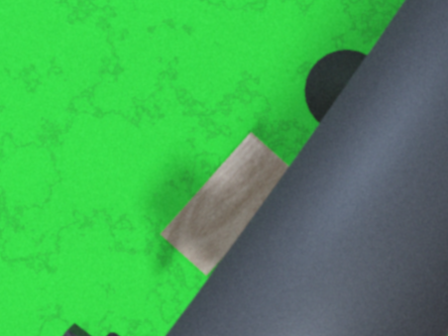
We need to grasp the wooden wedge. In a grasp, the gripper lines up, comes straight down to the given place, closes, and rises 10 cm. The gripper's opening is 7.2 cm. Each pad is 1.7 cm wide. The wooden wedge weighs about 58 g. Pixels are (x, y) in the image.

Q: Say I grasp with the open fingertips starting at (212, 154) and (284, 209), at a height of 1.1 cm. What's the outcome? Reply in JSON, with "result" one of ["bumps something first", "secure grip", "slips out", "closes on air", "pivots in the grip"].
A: {"result": "secure grip"}
